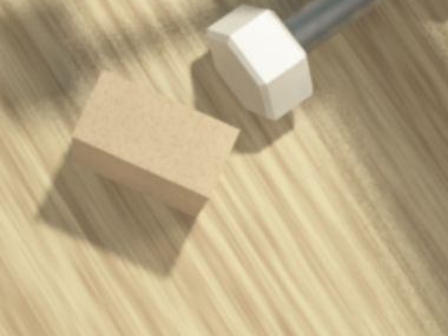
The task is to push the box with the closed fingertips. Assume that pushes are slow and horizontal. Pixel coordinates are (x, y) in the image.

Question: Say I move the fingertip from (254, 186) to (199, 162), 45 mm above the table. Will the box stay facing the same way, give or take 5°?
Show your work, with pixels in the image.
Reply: In the image, it goes mostly left.
The center of mass is at (151, 146). Projected to the push's height, it's at (153, 141).
The push's line passes through the center of mass.
Pushing left, through the center of mass, slides it with almost no turn.
Answer: Yes
